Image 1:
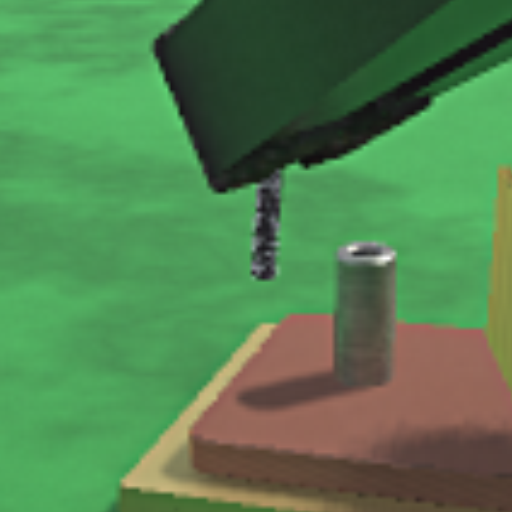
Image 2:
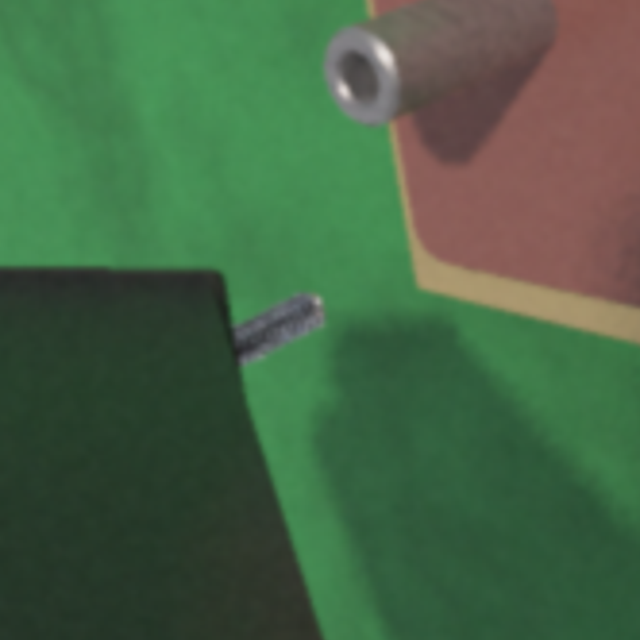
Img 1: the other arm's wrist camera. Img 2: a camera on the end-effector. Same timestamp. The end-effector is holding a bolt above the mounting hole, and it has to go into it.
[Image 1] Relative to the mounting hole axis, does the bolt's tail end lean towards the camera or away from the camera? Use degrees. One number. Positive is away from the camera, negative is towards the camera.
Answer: 0
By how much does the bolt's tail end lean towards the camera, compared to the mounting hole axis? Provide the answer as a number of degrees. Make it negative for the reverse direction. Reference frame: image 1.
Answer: 0
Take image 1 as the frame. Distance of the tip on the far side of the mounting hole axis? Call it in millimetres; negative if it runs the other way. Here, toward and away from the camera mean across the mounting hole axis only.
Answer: -15.5
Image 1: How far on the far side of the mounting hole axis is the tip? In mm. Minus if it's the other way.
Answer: -15.5
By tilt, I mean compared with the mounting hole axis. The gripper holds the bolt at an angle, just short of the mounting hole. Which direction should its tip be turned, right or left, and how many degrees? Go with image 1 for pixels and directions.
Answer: Right, 4 degrees
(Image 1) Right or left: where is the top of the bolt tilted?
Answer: right
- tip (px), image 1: (263, 276)
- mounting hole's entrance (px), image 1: (365, 250)
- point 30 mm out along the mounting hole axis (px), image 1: (365, 2)
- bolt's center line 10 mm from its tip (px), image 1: (269, 190)
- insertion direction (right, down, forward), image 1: [0.03, 0.97, 0.24]
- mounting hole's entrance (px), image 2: (357, 78)
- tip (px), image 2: (312, 308)
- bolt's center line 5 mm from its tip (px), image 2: (265, 332)
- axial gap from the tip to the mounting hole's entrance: 2.5 mm
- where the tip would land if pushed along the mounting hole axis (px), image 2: (336, 297)
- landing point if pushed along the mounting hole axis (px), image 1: (263, 297)
